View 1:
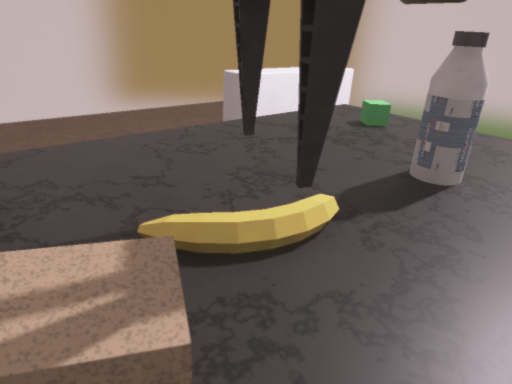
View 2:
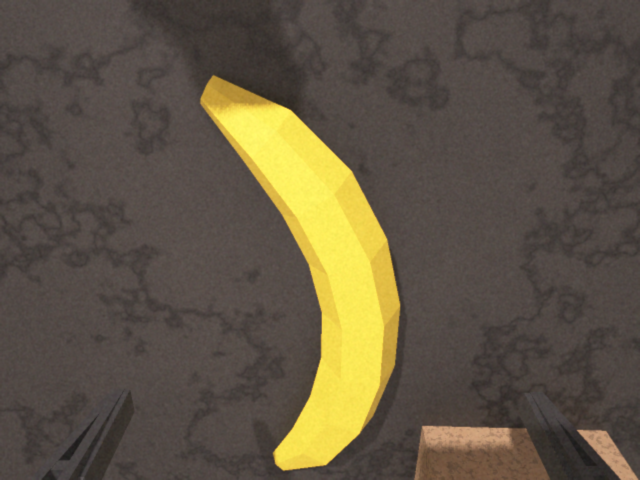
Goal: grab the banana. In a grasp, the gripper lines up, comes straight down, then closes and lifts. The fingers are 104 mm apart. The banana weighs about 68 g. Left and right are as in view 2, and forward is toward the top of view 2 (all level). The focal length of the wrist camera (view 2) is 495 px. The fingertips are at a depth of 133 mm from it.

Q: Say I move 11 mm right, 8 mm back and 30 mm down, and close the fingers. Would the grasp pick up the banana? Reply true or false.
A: false

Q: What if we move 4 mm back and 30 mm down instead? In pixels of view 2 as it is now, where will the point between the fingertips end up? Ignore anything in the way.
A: [326, 345]
